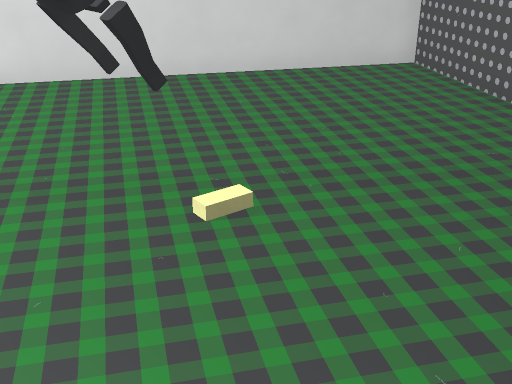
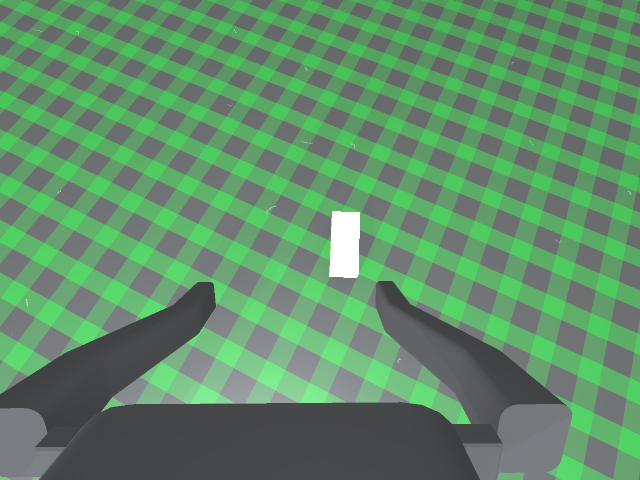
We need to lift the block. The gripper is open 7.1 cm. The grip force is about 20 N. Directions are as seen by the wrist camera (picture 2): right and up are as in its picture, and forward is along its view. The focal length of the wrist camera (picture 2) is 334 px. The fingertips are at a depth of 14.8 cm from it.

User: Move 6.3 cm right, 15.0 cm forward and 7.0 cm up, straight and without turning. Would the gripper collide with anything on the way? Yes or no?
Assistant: No

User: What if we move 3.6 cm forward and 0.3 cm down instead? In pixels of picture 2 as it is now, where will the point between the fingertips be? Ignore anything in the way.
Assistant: (300, 289)

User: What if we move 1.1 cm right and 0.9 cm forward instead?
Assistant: (321, 292)

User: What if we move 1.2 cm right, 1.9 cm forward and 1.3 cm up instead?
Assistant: (322, 263)

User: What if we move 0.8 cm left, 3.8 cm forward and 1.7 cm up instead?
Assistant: (286, 253)

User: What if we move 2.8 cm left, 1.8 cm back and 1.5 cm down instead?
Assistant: (220, 342)

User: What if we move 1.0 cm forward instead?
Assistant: (297, 291)

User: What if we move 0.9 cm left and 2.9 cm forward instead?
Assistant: (282, 286)

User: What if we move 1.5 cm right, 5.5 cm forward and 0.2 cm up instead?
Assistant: (326, 277)
